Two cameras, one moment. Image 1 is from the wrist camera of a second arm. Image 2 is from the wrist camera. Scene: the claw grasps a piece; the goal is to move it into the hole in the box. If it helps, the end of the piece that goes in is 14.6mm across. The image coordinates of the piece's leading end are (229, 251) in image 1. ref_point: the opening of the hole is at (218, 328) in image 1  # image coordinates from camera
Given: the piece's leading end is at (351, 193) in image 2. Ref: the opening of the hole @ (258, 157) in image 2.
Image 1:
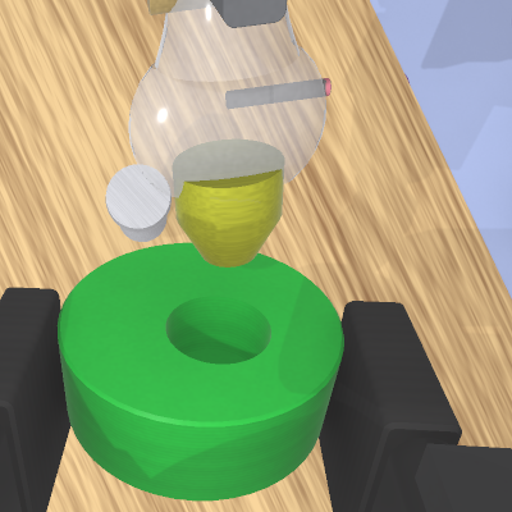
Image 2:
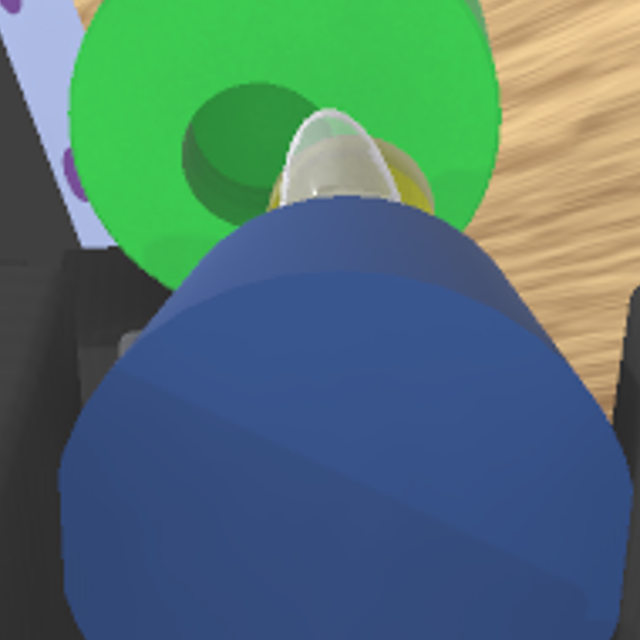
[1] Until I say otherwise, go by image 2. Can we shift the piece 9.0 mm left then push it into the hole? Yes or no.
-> No. Swing the piece's rear end 6 degrees farther from the camera, pivoting on its tip. Then make that move, and slide it straight in.
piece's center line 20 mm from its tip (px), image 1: (226, 114)
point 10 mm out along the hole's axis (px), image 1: (223, 269)
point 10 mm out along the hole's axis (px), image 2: (252, 198)
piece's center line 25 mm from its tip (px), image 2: (348, 287)
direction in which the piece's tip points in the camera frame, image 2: [0.11, -0.40, 0.91]
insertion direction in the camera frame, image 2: [0.10, -0.49, 0.87]
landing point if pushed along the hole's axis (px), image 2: (352, 165)
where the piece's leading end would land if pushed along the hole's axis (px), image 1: (225, 291)
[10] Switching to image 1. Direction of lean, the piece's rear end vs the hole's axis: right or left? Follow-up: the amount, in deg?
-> 6 degrees left
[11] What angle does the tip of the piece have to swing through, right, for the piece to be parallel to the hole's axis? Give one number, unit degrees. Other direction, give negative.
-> -6
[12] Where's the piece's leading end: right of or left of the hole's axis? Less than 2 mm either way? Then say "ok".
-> ok
